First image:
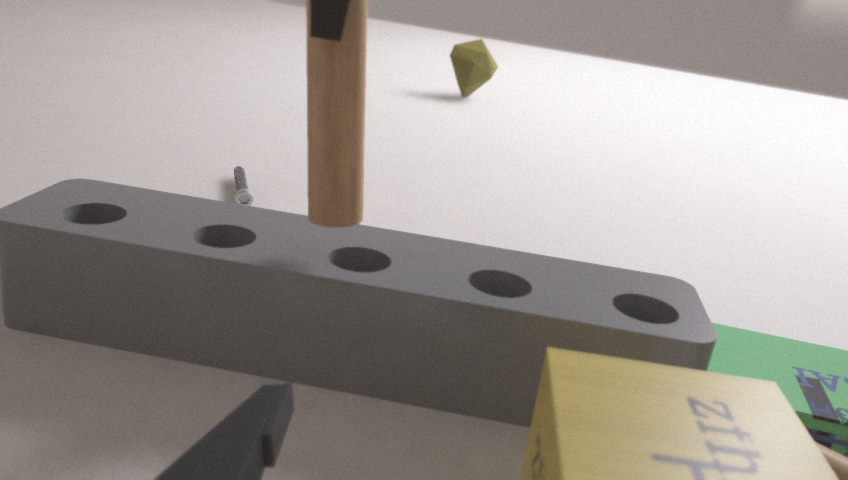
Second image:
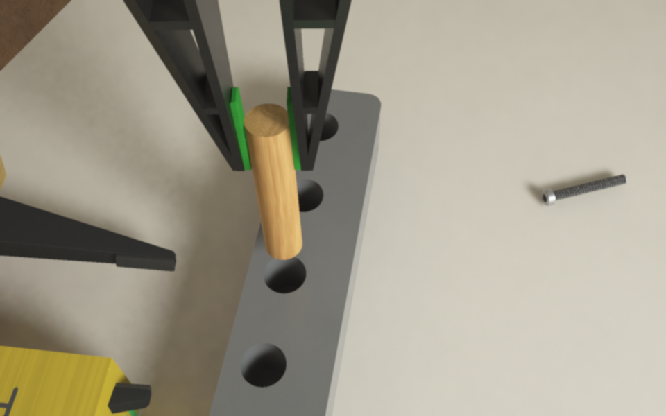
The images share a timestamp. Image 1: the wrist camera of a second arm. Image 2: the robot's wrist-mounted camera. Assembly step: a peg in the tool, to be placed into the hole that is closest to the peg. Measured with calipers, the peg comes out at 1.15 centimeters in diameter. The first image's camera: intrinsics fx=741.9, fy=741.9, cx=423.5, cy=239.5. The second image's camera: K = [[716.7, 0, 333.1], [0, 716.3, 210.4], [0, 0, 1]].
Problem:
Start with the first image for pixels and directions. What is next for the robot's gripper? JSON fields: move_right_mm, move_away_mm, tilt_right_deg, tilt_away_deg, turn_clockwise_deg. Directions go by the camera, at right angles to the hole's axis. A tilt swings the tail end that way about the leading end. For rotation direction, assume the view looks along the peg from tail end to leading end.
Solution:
{"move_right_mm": 5.9, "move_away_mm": -0.4, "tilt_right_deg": 4, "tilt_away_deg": 0, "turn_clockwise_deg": 0}
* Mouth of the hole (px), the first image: (359, 259)
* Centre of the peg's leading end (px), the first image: (335, 218)
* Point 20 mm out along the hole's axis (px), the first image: (368, 170)
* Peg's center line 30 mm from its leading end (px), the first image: (336, 74)
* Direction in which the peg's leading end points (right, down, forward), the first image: [-0.05, 0.93, 0.37]
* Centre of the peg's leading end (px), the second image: (283, 244)
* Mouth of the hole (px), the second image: (284, 274)
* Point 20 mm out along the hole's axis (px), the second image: (279, 242)
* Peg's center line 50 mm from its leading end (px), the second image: (269, 134)
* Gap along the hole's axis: 0.88 cm
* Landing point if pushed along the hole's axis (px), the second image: (285, 257)
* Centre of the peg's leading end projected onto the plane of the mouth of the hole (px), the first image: (332, 256)

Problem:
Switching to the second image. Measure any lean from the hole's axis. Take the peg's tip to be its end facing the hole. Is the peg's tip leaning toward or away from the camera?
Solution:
It's leaning toward the camera.
